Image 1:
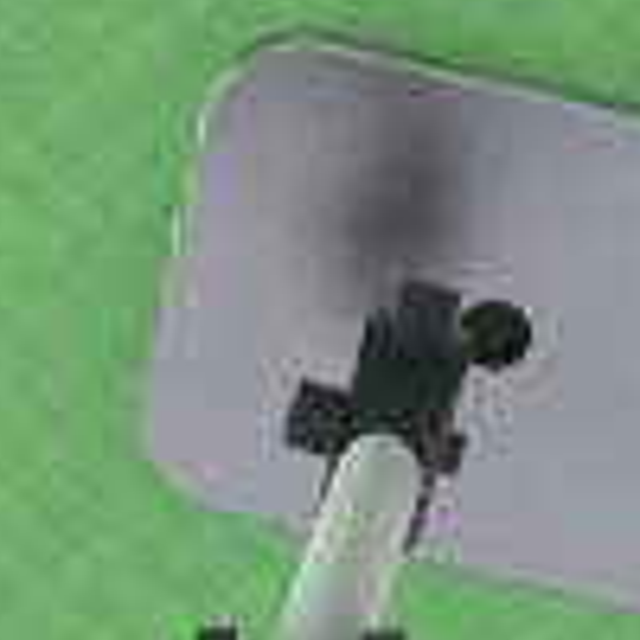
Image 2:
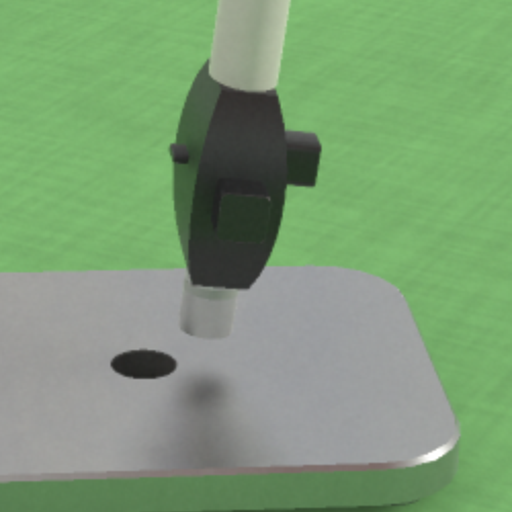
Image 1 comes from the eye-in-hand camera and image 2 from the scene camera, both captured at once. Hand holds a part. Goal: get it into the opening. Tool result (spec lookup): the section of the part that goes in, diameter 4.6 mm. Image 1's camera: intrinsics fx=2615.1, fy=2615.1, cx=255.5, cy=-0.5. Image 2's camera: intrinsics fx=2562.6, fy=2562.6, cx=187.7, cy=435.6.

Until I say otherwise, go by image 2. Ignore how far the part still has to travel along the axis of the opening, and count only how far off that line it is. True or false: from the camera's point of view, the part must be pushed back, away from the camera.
False

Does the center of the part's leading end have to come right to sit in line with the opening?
No

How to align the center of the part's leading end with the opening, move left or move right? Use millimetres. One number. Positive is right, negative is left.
-5

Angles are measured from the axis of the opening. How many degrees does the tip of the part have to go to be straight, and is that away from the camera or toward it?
3°, away from the camera

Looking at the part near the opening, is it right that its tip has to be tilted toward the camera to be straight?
No

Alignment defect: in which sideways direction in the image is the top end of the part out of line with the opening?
Right

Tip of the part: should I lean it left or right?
Right.
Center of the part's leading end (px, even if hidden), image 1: [423, 343]
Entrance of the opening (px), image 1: [493, 335]
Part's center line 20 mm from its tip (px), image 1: [380, 473]
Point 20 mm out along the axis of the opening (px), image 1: [498, 461]
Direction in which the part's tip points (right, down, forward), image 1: [0.20, -0.30, 0.93]
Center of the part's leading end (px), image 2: [204, 328]
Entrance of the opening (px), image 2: [143, 364]
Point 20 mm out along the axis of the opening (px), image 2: [147, 135]
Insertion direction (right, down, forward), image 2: [-0.02, 0.88, 0.47]
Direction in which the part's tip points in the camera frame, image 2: [-0.14, 0.90, 0.42]
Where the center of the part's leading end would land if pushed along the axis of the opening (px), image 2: [204, 359]
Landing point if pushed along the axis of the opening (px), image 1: [423, 327]
